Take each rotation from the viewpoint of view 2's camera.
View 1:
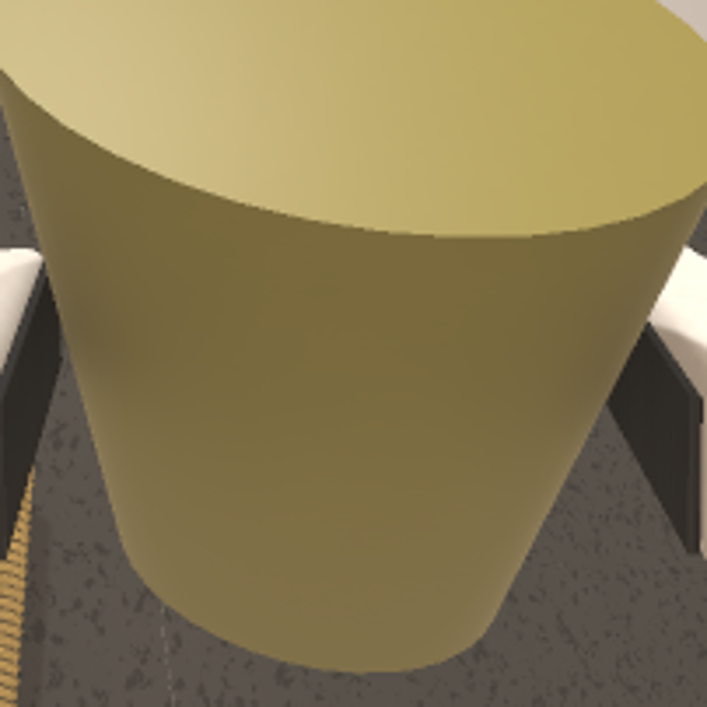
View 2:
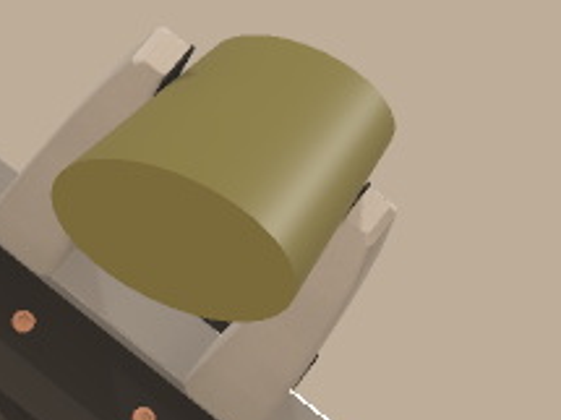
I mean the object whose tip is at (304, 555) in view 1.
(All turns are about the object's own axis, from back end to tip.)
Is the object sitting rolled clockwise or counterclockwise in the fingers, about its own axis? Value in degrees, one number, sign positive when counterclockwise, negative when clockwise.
13

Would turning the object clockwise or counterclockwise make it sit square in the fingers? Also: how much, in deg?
clockwise, 13°
